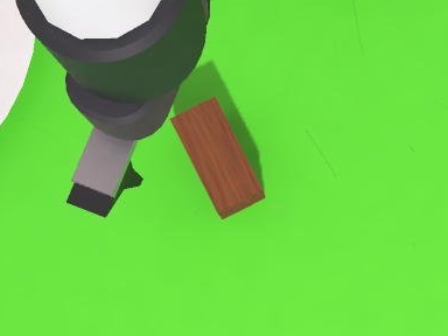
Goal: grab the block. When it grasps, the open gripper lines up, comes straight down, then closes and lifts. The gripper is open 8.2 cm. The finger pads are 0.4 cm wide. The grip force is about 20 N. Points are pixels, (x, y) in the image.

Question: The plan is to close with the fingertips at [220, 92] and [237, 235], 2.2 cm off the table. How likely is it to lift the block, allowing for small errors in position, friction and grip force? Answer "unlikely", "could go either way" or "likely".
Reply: could go either way
